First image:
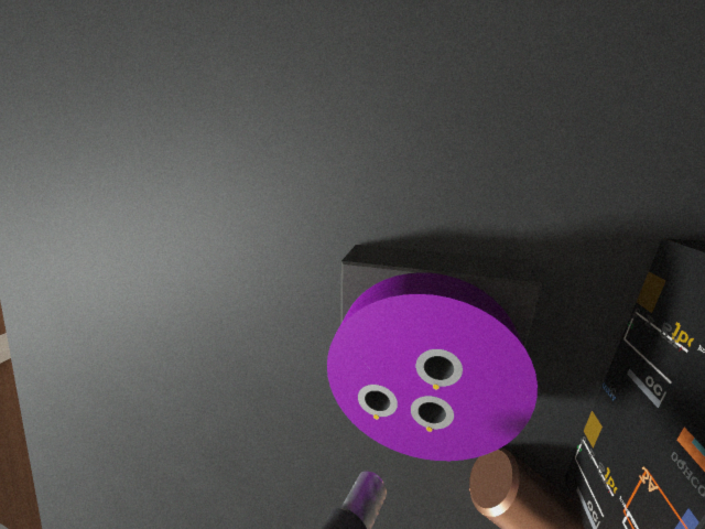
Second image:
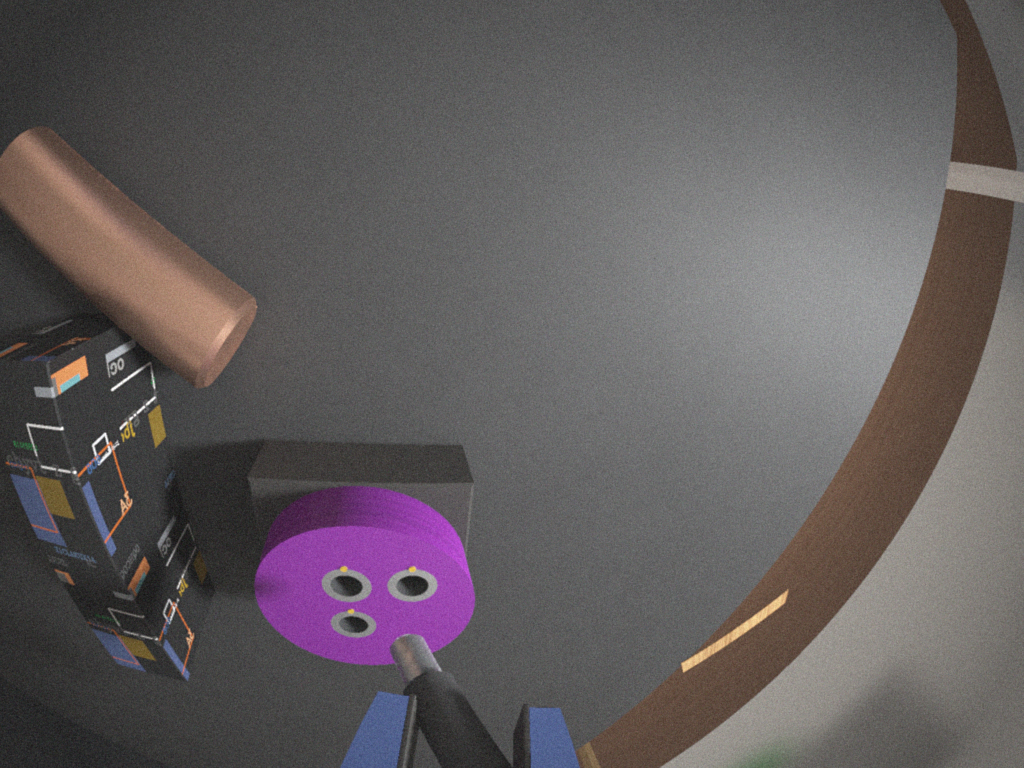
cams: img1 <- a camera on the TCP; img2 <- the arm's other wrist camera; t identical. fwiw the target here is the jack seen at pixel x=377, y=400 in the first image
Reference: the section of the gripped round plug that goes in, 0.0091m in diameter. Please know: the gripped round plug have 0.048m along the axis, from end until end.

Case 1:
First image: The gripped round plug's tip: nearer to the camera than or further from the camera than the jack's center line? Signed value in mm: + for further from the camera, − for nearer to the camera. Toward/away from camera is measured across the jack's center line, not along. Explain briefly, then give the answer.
The first image: tip at (374, 480), jack at (377, 400)
The second image: tip at (404, 641), jack at (412, 586)
Let g be the gap along the axis, d the offset away from the first image's camera, and s the offset to the right in the first image
s ≈ 4.3 mm
In the first image it looks 21.2 mm out along the axis: 0.72 g + 0.7 d - 0.02 s = 21.2
In the second image it looks 14.1 mm out along the axis: 0.75 g - 0.66 d - 0.1 s = 14.1
Solving: g = 24.2 mm, d = 5.5 mm
Answer: +5.5
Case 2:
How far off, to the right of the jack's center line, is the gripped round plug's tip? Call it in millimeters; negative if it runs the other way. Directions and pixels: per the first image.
+4.3
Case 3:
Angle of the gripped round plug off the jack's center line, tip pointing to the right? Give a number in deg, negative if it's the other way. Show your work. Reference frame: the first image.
Tip at (374, 480)
10 mm back along its center line: (358, 513)
If it were straight, that would be at (368, 518)
The difference has a component of 11.0 px to the left
At about 3.84 px/mm, that's 11.0 / 3.84 = 2.9 mm
Its rear end leans asin(2.9 / 10) = 17° that way, so its tip points to the right
Answer: +17
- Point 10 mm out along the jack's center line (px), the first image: (372, 423)
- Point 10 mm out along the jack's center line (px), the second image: (415, 611)
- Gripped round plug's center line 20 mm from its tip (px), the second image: (439, 707)
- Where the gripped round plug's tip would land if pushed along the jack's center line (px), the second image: (399, 573)
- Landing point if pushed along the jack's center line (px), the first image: (386, 415)
